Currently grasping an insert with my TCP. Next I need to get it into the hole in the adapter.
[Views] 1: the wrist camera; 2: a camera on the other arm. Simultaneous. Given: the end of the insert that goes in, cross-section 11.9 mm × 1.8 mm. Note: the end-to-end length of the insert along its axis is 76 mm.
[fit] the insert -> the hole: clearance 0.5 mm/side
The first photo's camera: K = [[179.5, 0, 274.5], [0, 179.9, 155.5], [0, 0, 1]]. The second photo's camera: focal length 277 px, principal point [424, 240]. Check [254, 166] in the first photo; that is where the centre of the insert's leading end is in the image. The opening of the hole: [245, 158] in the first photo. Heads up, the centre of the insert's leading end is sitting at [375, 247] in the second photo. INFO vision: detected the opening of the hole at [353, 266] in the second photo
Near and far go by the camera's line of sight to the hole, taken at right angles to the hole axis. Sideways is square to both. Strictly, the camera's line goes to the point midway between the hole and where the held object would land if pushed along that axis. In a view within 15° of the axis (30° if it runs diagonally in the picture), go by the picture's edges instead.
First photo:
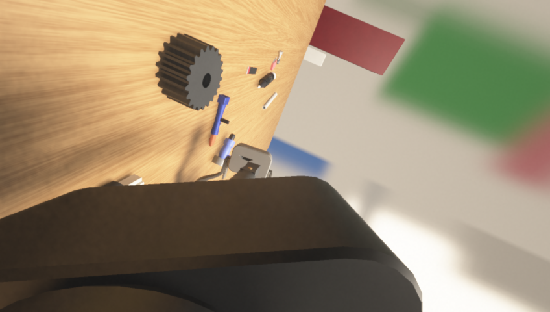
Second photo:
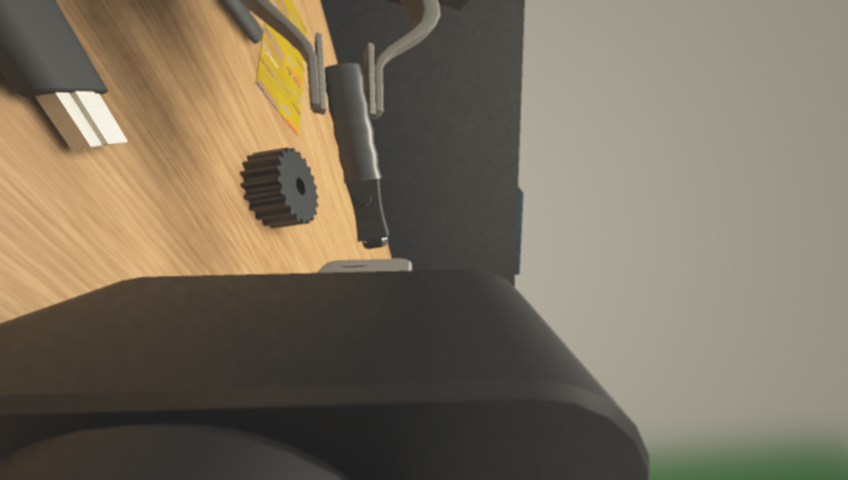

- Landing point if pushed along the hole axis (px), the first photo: [255, 164]
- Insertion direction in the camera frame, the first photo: [-0.01, -0.21, 0.98]
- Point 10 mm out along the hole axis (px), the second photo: [352, 246]
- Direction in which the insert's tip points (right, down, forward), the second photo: [0.14, 0.96, 0.25]
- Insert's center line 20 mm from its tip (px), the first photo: [249, 172]
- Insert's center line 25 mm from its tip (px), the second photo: [365, 194]
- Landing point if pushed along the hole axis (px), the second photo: [376, 267]
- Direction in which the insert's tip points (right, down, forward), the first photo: [0.11, -0.20, 0.97]
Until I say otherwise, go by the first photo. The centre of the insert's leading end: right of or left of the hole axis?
Right
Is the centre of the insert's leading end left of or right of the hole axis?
Right
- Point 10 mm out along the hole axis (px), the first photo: [244, 161]
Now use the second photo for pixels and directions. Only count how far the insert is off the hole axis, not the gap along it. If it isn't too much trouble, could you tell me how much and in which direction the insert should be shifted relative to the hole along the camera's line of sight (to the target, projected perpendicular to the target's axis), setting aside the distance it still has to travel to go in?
5 mm away from the camera
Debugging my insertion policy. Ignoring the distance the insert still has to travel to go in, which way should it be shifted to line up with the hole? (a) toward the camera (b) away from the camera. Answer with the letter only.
b
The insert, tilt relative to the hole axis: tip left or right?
Right
